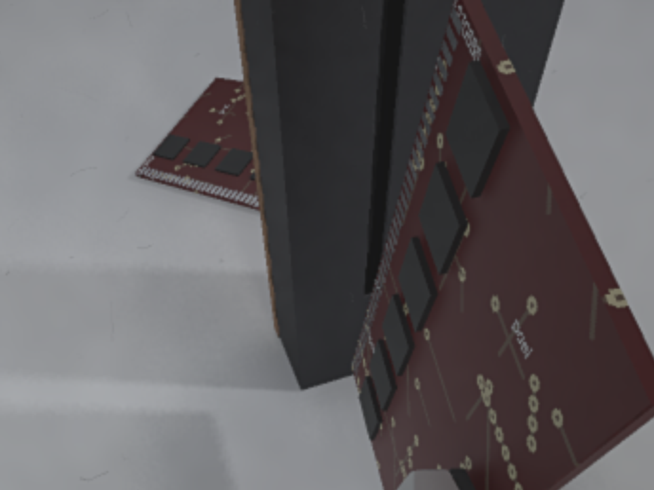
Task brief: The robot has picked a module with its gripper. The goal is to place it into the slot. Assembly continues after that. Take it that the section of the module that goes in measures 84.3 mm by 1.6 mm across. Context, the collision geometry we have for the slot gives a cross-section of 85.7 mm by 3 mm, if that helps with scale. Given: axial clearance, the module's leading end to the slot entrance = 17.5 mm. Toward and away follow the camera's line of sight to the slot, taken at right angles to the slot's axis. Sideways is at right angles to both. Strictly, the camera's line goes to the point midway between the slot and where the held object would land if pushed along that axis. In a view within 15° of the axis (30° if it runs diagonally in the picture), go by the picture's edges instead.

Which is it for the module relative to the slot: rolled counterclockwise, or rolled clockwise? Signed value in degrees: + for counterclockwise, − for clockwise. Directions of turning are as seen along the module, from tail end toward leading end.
-4.9

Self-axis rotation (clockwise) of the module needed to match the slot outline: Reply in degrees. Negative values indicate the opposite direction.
-4.9

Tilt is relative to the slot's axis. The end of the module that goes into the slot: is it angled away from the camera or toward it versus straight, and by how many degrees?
Toward the camera, 1.6°

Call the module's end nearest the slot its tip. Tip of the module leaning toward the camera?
Yes

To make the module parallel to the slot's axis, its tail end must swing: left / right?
right

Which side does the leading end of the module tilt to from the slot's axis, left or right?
right

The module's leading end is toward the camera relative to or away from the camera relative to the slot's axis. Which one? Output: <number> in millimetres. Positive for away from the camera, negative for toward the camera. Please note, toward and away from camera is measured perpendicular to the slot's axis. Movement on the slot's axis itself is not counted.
4.3

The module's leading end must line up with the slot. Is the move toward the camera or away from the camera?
toward

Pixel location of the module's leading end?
(390, 240)

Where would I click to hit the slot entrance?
(384, 134)

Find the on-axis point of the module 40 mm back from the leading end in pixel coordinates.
(458, 452)

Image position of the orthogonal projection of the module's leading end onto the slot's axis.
(426, 198)

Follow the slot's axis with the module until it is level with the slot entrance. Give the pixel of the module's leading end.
(354, 176)

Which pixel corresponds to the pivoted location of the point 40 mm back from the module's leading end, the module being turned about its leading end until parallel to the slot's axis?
(503, 433)
